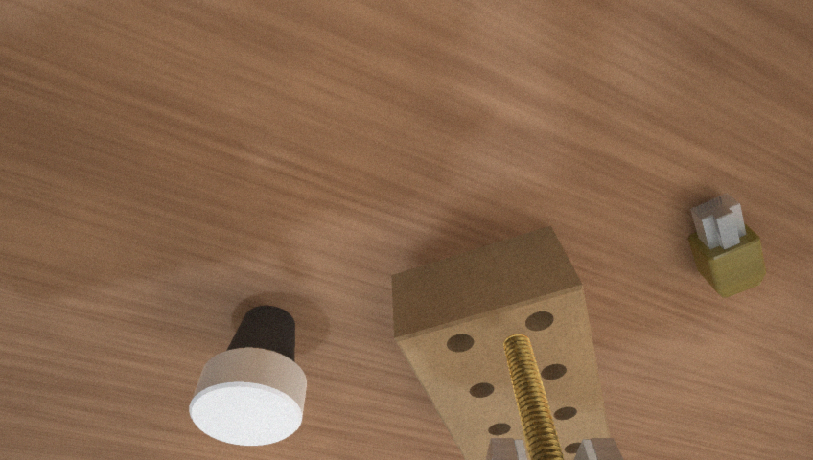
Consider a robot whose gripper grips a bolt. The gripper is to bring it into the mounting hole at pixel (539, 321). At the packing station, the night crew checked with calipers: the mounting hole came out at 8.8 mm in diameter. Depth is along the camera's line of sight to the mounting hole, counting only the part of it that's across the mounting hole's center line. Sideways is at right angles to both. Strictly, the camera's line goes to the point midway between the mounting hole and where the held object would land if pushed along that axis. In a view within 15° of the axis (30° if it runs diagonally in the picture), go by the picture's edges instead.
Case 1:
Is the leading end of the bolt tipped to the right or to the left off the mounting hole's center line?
Right

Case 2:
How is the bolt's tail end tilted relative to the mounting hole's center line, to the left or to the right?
Left

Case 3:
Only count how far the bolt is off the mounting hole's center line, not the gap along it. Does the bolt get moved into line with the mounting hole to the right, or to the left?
right

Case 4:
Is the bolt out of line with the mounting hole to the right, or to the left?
left

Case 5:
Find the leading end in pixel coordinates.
(516, 342)

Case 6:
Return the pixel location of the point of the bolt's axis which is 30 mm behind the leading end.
(541, 440)

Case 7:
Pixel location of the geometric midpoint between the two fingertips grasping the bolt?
(547, 452)

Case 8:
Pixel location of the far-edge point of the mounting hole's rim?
(542, 330)

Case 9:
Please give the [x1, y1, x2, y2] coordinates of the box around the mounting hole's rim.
[525, 311, 553, 330]

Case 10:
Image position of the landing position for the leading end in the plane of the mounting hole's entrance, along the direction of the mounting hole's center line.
(510, 322)

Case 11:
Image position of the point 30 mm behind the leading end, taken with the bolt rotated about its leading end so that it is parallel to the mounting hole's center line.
(547, 440)
